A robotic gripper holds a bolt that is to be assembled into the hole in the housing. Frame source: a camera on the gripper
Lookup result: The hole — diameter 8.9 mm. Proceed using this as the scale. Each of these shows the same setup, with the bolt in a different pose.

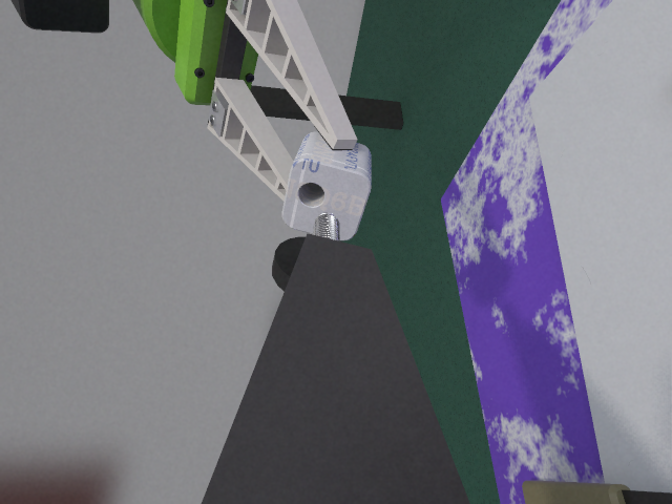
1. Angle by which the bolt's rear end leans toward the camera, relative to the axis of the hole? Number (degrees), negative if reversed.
6.7
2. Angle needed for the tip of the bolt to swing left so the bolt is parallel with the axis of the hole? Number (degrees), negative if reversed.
-2.8

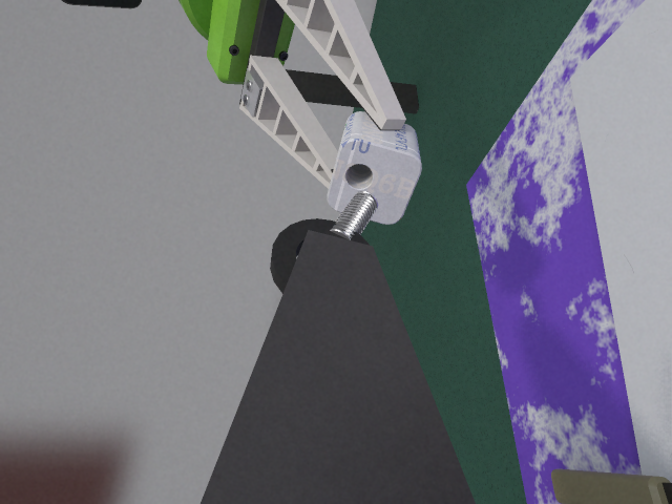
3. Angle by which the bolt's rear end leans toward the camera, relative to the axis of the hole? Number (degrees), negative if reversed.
-7.7
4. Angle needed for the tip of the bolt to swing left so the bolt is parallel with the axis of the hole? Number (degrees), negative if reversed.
19.2

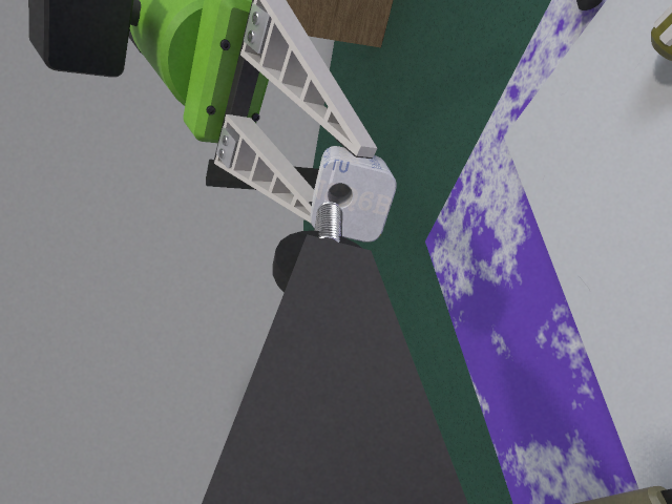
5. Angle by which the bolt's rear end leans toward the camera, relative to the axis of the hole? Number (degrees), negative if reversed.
-10.7
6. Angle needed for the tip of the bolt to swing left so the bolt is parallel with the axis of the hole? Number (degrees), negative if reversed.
2.8

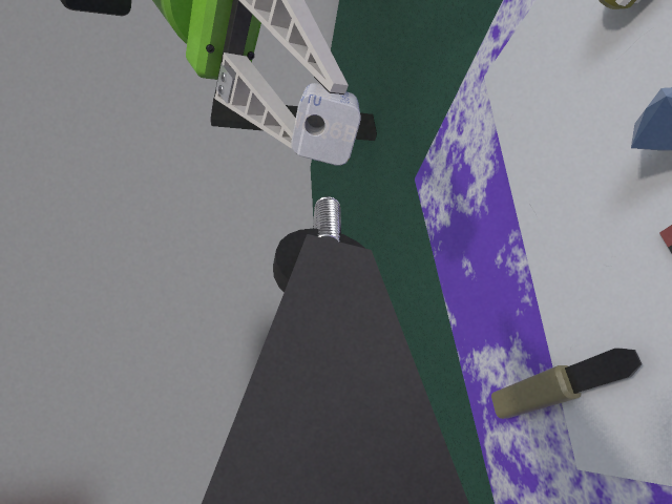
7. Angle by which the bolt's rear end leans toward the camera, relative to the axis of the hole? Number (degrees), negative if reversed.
-6.1
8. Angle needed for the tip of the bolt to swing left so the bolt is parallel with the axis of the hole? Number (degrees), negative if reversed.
-1.7

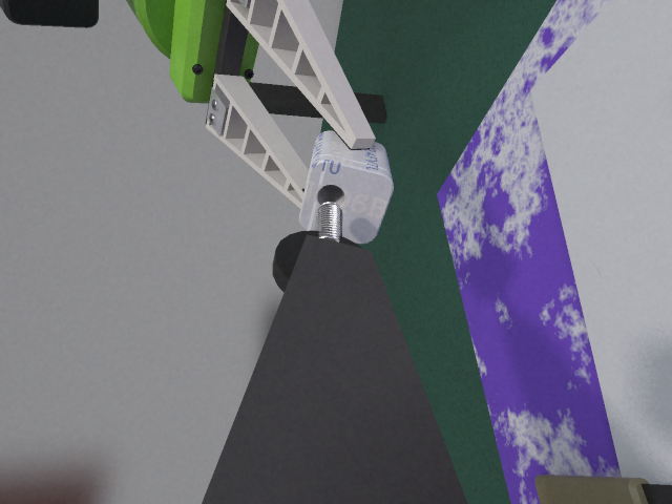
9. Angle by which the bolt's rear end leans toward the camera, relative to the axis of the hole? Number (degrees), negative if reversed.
0.0
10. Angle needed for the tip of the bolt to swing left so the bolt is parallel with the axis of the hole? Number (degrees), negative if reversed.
0.0

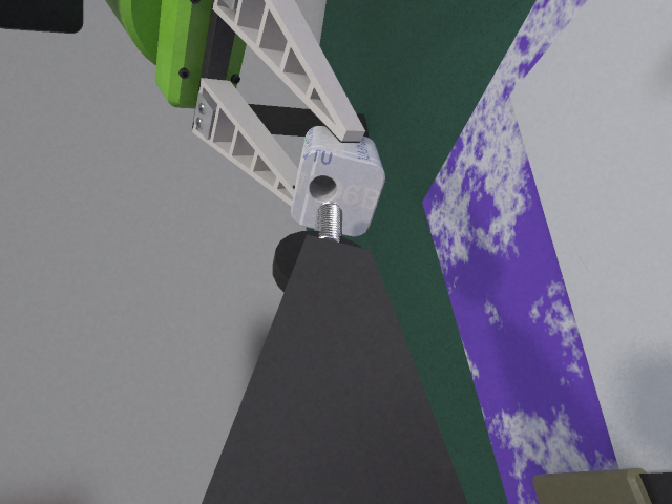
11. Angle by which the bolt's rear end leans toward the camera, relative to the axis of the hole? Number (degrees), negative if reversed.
-2.6
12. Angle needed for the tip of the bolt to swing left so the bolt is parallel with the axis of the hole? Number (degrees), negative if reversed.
2.5

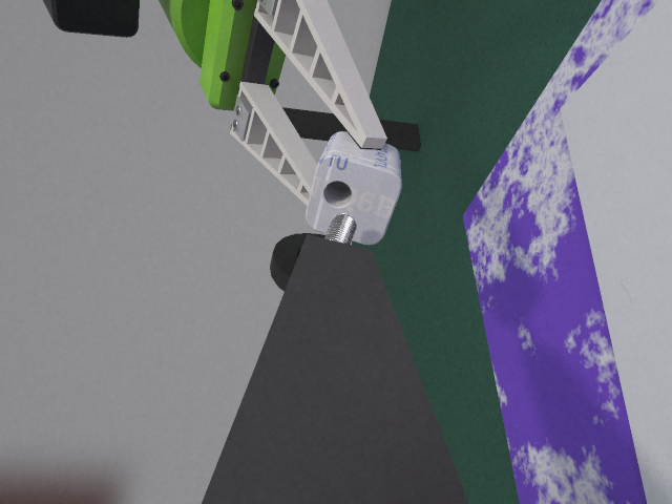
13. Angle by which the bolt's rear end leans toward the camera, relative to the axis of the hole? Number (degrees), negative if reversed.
2.6
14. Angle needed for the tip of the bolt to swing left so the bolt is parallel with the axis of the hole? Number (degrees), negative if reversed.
6.2

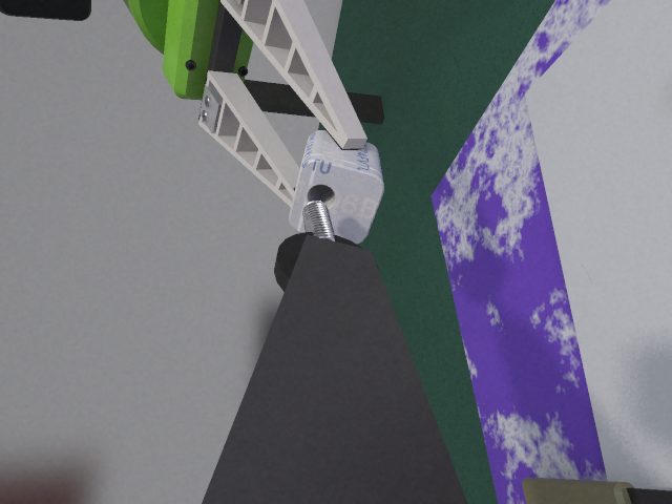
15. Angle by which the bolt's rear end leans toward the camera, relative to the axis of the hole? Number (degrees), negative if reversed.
-0.5
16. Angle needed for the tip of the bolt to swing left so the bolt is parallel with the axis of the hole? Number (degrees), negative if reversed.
-10.3
